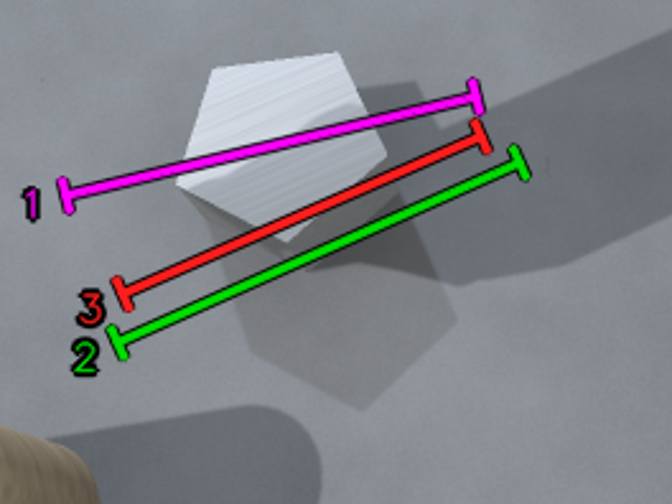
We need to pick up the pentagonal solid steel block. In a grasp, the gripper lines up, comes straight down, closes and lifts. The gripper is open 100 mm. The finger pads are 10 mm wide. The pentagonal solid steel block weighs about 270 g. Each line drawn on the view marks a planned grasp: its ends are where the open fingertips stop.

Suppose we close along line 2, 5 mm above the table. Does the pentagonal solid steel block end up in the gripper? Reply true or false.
false
